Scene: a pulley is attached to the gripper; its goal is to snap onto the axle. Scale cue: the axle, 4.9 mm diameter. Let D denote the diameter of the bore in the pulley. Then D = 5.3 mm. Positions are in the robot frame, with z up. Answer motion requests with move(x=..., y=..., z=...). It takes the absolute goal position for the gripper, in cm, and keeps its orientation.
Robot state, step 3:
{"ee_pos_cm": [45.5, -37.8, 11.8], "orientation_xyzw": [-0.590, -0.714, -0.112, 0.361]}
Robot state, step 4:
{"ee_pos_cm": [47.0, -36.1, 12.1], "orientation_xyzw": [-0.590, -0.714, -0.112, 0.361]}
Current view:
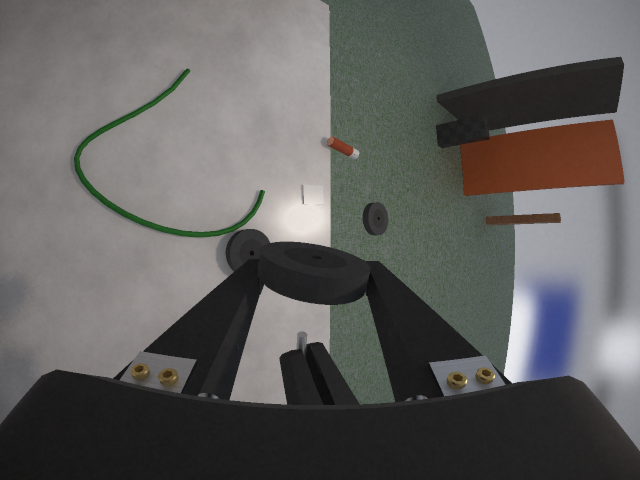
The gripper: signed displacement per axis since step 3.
[1.5, 1.7, 0.3]
